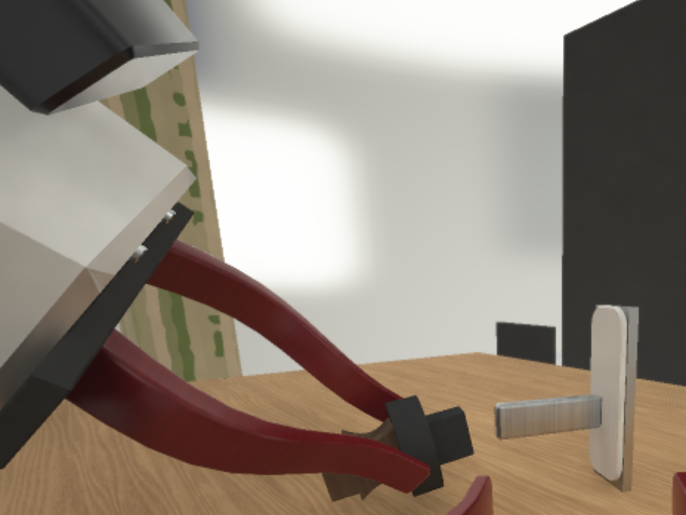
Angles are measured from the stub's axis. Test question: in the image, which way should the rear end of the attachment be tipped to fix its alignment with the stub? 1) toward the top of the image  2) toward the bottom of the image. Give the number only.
1
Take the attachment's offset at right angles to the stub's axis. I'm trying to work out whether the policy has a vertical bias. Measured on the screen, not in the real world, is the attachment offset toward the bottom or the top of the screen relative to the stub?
Bottom
